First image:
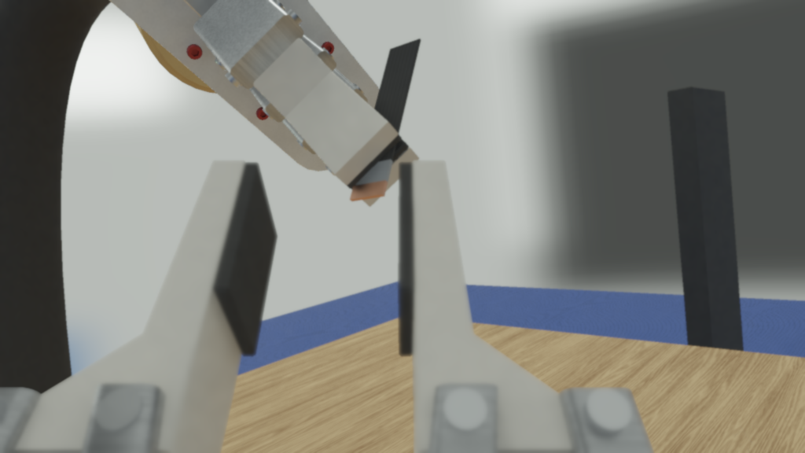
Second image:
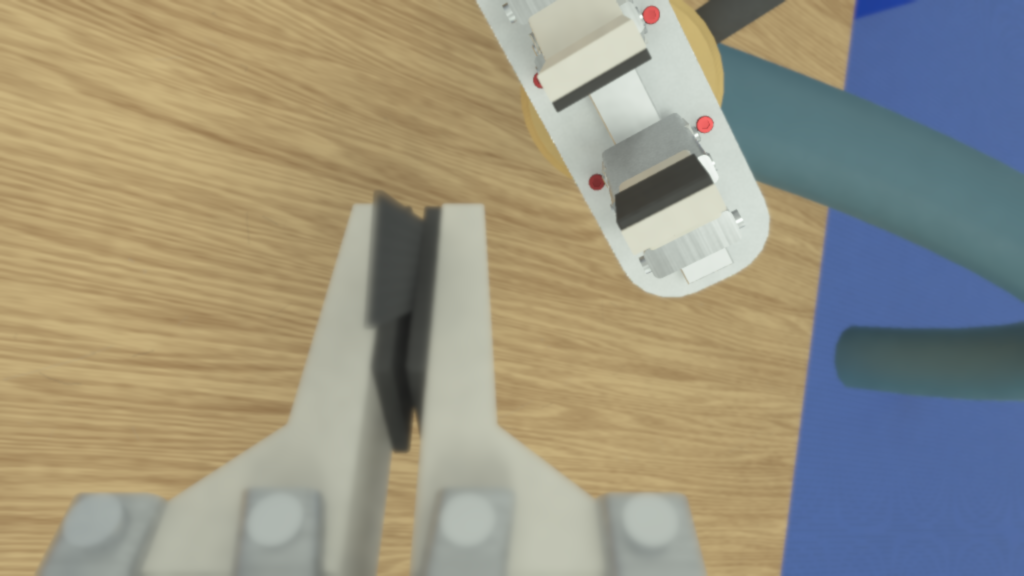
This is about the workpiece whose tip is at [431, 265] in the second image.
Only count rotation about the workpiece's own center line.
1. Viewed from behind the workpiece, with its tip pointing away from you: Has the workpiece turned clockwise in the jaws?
yes
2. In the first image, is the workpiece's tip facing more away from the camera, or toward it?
toward
